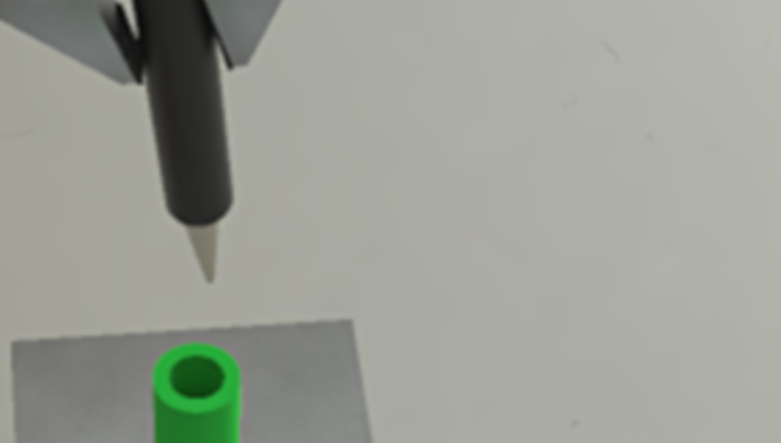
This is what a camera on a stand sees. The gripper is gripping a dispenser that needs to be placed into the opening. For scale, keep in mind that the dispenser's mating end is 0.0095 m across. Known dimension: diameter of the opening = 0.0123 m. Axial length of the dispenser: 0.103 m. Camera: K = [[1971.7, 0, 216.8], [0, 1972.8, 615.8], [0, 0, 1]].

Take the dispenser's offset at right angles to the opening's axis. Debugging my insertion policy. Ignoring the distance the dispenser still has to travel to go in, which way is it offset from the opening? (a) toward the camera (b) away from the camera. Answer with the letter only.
b
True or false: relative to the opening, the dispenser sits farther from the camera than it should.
True
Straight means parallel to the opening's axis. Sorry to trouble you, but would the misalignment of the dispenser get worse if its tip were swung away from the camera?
Yes
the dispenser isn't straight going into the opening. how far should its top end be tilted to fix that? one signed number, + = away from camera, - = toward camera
+11°
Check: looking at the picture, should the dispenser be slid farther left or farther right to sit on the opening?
Farther left
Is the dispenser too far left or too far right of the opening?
right
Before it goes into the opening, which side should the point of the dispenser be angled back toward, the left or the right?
It should be angled back toward the left.
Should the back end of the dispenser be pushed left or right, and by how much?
Right, 4°
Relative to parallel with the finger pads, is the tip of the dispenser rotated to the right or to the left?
left
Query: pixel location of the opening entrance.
(196, 377)
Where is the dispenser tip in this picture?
(210, 279)
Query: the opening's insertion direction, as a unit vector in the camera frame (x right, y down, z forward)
[-0.01, 0.53, 0.85]
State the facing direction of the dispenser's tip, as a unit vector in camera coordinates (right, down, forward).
[0.07, 0.36, 0.93]
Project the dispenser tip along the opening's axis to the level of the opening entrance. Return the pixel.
(209, 348)
